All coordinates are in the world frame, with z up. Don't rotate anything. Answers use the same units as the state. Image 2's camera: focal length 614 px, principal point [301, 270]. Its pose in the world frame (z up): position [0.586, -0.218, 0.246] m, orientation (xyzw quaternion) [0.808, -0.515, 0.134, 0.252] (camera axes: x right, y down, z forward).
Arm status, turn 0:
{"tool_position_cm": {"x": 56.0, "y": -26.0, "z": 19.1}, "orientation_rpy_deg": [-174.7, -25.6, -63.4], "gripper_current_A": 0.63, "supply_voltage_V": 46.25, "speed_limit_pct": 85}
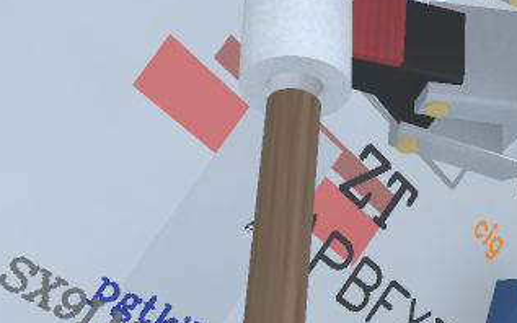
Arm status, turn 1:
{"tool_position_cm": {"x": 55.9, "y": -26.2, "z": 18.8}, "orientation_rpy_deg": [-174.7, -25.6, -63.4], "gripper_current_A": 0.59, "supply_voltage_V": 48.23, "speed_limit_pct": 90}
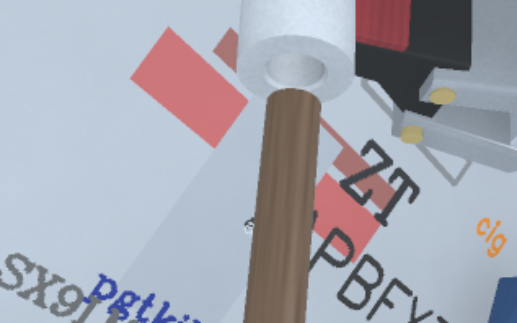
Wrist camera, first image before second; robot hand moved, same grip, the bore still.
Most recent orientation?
[-174.7, -25.6, -63.4]
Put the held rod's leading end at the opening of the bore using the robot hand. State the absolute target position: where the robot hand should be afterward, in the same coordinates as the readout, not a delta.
{"x": 56.3, "y": -26.1, "z": 18.6}
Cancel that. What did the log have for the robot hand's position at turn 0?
{"x": 56.0, "y": -26.0, "z": 19.1}
